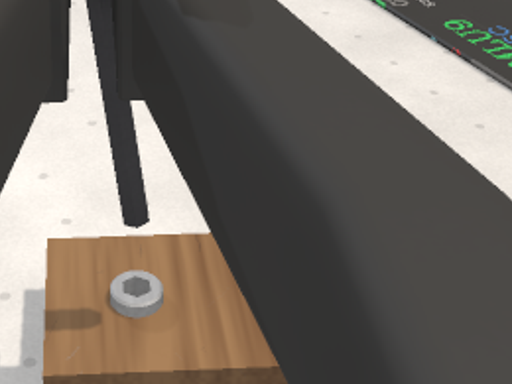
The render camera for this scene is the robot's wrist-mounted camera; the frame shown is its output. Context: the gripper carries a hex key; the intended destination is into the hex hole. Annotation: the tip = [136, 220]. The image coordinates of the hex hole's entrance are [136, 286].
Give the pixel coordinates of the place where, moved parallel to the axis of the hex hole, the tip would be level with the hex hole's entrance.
[136, 304]

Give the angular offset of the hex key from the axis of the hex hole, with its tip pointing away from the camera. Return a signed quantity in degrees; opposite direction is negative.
1

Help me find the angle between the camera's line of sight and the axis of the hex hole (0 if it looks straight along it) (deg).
51°

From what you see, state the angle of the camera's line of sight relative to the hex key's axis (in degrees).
54°

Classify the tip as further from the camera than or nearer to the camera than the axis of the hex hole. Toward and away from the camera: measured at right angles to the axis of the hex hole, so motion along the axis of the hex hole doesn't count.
nearer

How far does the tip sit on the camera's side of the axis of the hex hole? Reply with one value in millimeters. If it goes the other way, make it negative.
4.1

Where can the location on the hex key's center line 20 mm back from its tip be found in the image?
[117, 106]

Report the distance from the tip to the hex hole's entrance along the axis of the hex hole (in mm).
15.7 mm

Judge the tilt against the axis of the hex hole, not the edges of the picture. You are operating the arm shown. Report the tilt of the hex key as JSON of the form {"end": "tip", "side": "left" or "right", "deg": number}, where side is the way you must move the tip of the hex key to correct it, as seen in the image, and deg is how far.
{"end": "tip", "side": "left", "deg": 8}

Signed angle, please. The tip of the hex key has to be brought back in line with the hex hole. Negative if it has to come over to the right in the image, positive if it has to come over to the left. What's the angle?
8°
